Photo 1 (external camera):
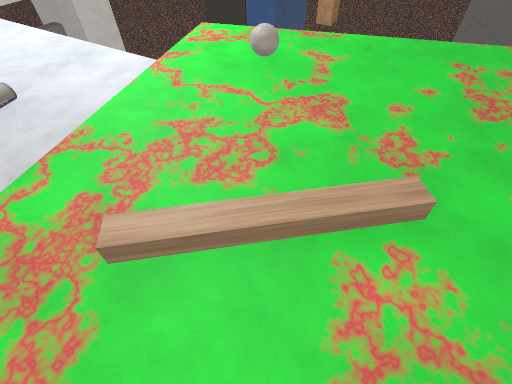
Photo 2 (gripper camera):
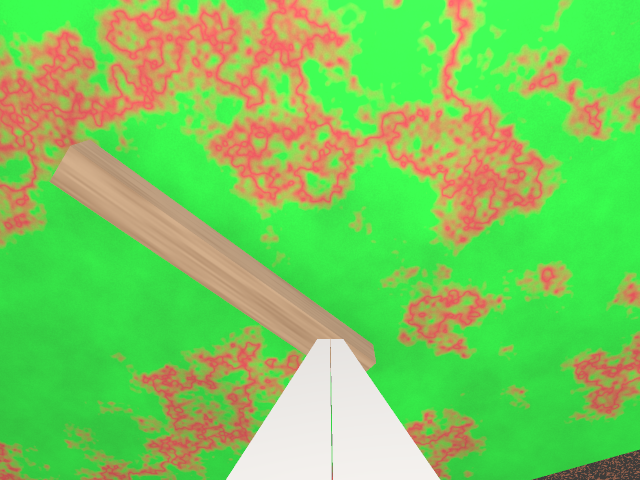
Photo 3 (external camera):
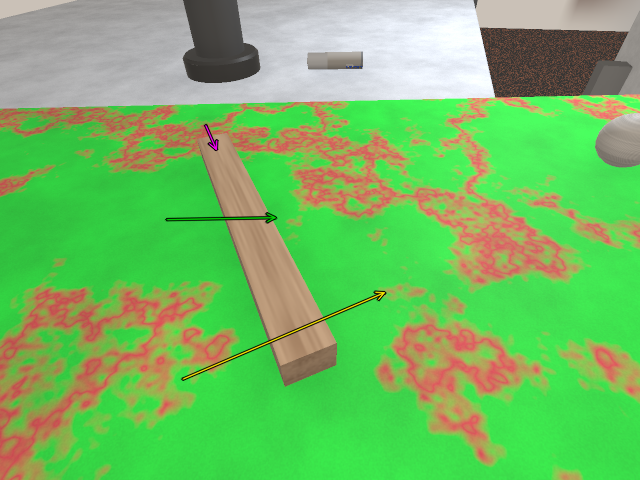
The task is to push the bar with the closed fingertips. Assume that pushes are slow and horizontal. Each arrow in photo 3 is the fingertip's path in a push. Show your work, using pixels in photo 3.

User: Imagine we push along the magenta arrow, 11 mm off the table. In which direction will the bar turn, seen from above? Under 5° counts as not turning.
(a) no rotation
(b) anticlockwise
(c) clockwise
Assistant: Center of mass: (246, 219)
Path: (205, 125) to (216, 149)
The line of the push goes through the center of mass.
That leaves almost no lever to turn it.
Answer: a
